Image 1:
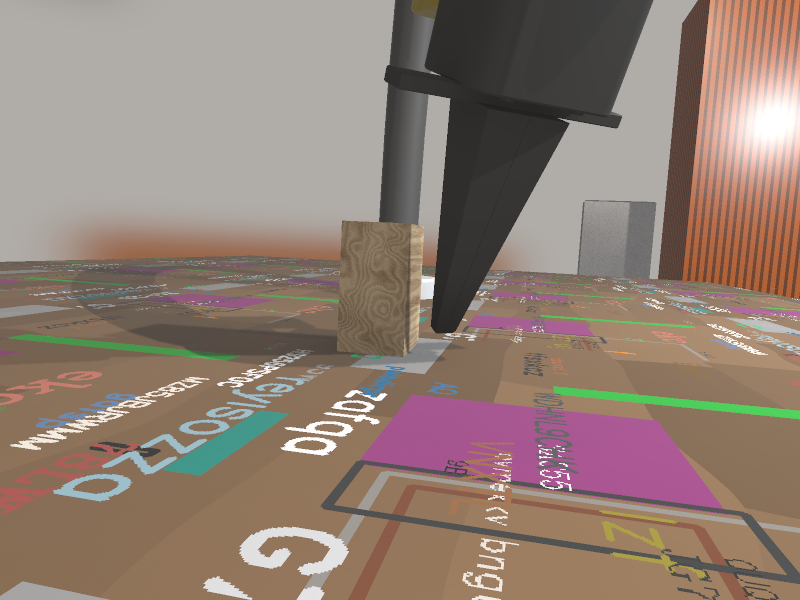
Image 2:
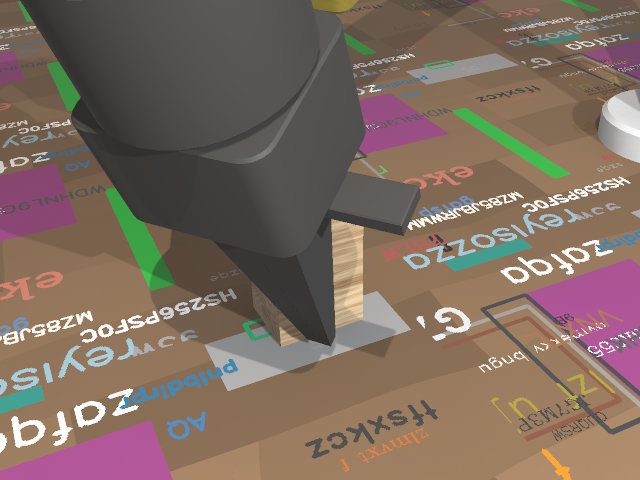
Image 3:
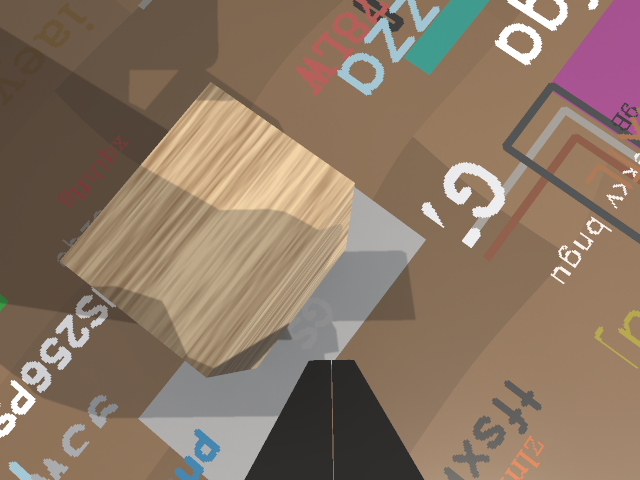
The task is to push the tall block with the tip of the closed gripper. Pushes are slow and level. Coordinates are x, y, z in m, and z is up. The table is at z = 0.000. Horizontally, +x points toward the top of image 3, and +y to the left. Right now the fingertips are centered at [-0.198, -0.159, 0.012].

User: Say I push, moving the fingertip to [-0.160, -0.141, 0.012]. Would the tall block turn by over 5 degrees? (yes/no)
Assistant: yes
